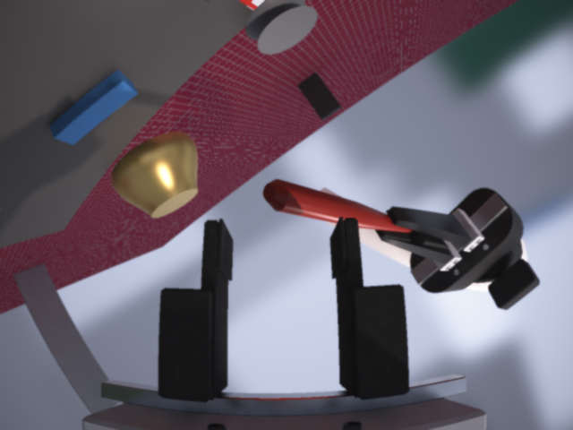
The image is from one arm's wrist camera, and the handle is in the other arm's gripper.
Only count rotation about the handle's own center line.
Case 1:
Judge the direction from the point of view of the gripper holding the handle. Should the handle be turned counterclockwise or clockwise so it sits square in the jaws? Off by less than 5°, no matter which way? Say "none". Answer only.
Counterclockwise
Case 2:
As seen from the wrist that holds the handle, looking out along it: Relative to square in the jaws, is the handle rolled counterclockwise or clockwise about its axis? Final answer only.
Clockwise
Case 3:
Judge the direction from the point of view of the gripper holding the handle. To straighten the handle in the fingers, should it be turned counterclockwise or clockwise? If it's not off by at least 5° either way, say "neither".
Counterclockwise
